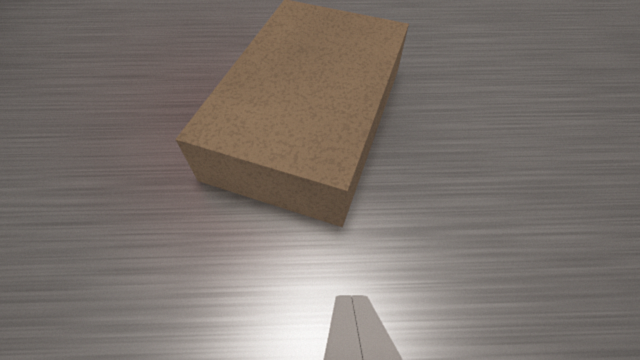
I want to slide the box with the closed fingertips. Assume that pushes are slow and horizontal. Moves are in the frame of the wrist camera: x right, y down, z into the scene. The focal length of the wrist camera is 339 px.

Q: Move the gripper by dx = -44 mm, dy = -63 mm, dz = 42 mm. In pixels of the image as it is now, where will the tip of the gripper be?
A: (242, 124)

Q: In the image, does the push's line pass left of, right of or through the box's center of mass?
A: Left of it

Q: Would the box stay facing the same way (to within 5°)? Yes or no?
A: No
